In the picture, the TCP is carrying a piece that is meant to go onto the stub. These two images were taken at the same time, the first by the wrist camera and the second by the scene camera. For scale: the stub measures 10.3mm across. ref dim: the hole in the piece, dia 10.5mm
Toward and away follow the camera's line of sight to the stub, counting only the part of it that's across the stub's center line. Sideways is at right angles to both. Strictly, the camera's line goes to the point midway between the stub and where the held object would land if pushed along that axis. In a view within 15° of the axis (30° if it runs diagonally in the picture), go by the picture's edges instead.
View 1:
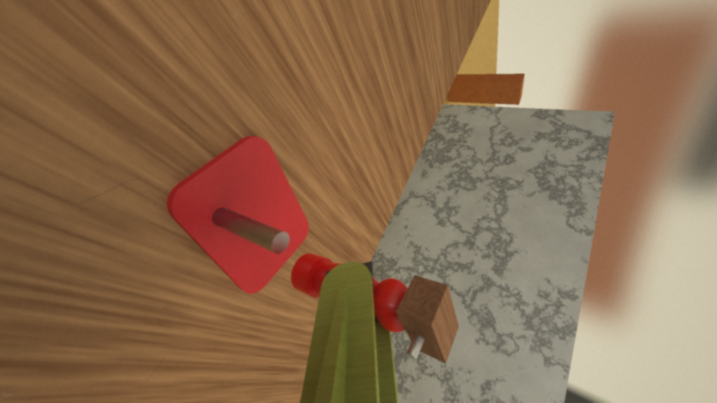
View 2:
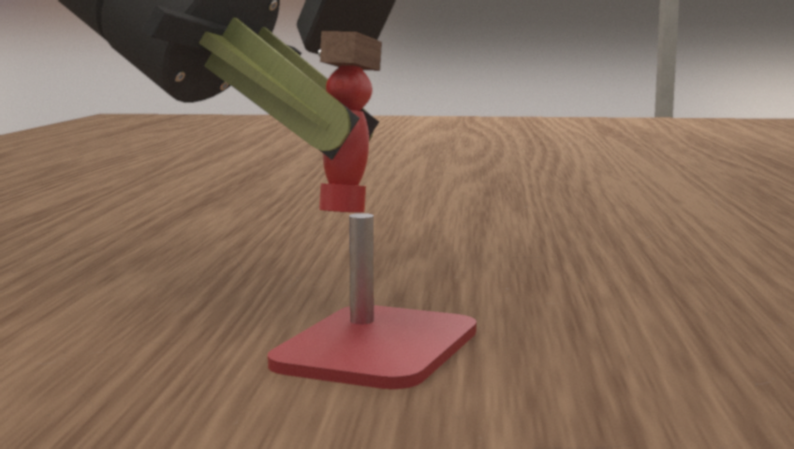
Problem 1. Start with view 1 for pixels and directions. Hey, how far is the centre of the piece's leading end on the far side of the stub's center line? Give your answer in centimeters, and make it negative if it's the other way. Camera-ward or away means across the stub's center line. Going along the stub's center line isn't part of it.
1.94
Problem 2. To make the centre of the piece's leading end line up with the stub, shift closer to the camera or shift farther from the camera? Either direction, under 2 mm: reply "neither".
closer
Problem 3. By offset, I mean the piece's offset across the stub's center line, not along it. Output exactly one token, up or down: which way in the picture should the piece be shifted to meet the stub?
up
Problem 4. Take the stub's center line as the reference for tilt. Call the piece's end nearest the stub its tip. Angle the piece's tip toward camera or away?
toward
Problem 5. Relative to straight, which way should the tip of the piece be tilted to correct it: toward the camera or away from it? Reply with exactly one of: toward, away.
toward
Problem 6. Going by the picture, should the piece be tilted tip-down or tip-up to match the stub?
tip-up
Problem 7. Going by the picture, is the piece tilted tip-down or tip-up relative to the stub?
tip-down
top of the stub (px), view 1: [280, 242]
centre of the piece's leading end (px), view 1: [305, 271]
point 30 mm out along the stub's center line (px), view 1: [333, 265]
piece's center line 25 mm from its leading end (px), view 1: [344, 286]
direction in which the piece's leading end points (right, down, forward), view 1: [-0.79, -0.11, 0.61]
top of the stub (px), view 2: [361, 215]
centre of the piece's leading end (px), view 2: [341, 211]
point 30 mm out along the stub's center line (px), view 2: [360, 145]
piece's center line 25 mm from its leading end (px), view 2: [345, 149]
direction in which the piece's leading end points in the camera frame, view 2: [-0.06, 1.00, 0.05]
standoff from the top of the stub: 0.53 cm
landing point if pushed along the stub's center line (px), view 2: [342, 224]
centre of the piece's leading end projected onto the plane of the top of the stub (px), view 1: [298, 267]
